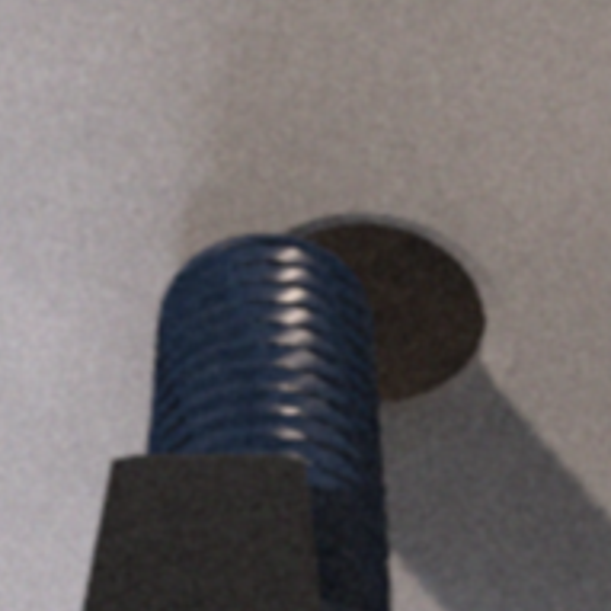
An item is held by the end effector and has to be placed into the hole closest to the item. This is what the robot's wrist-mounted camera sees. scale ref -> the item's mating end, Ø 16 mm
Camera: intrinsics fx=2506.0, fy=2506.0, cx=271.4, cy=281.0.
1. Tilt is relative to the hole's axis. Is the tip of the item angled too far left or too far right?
Too far left

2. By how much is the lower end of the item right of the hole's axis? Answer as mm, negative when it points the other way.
-7.6

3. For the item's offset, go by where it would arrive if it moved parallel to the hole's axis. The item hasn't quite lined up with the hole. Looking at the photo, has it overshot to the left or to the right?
It has overshot to the left.

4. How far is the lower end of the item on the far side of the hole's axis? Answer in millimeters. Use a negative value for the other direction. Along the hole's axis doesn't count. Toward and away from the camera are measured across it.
-4.2

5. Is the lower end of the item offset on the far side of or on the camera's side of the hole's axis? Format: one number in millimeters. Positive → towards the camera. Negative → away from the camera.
4.2

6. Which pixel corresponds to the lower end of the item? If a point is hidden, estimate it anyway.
x=264, y=321

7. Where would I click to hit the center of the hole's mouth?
x=367, y=336

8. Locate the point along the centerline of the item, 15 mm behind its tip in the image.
x=264, y=444

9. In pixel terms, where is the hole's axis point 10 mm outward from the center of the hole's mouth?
x=355, y=413

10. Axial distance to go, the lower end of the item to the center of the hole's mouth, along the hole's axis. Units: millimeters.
6.9 mm

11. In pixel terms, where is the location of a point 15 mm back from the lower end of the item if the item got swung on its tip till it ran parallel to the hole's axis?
x=236, y=443

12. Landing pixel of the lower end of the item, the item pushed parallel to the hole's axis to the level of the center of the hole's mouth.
x=276, y=270
